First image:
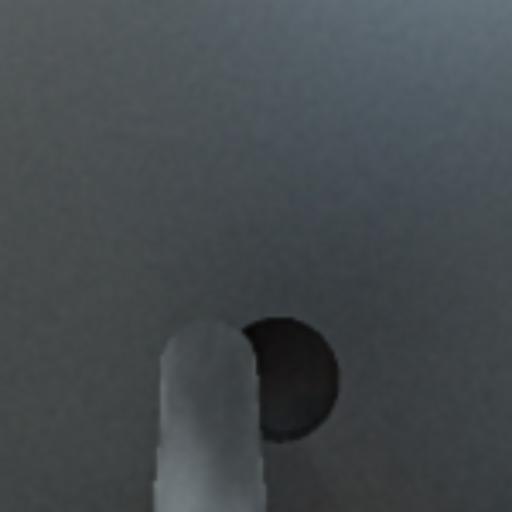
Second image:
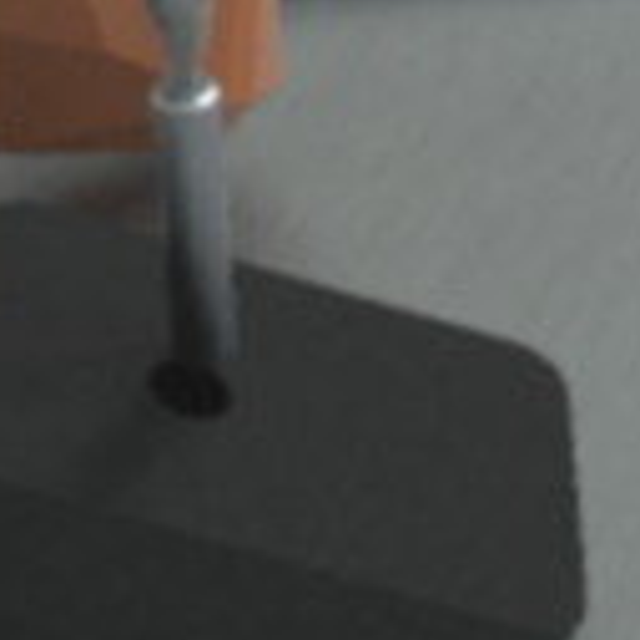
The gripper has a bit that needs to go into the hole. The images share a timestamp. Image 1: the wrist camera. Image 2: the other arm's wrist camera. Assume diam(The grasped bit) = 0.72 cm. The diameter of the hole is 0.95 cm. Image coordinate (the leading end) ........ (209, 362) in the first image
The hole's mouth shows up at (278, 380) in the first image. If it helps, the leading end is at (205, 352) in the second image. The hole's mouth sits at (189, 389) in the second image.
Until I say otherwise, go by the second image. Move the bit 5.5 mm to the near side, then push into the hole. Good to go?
No. Swing the bit's back end 19.9° right and 7.8° to the far side, pivoting on its leading end. Then make that move, and guide it straight in.
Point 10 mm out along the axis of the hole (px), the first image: (275, 384)
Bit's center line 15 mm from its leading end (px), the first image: (209, 445)
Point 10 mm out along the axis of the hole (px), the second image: (217, 312)
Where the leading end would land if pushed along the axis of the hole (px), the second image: (201, 361)
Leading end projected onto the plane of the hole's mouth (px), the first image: (210, 362)
